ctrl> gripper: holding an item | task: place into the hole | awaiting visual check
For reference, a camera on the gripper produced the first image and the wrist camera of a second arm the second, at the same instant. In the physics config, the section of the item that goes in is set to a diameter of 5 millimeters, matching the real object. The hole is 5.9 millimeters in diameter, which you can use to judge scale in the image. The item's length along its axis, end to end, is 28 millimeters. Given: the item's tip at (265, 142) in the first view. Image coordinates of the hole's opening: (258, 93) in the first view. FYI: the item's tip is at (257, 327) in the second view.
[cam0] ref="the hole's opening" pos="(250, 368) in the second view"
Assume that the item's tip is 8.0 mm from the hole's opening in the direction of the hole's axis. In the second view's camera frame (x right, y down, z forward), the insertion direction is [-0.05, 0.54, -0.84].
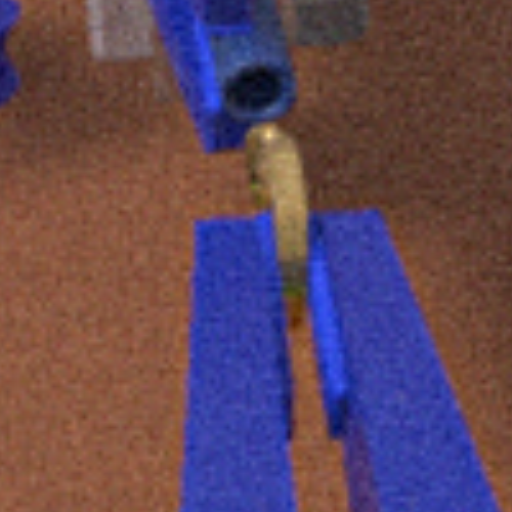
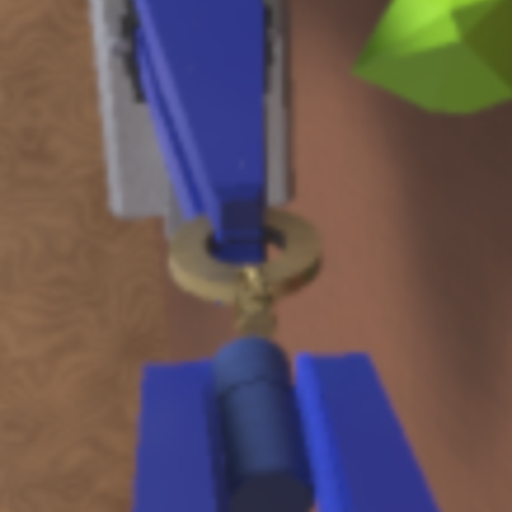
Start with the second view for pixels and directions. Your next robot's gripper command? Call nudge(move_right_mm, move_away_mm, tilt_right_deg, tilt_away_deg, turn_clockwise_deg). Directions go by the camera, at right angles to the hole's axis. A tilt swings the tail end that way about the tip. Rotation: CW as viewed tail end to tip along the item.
nudge(-1.7, -0.1, -1, 0, 0)
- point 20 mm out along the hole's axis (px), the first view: (278, 189)
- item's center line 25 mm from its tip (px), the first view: (291, 279)
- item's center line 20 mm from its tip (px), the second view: (244, 243)
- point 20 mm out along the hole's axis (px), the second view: (235, 276)
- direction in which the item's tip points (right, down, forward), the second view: [-0.06, 0.54, -0.84]
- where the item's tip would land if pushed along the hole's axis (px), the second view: (264, 366)
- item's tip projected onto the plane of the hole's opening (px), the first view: (258, 105)
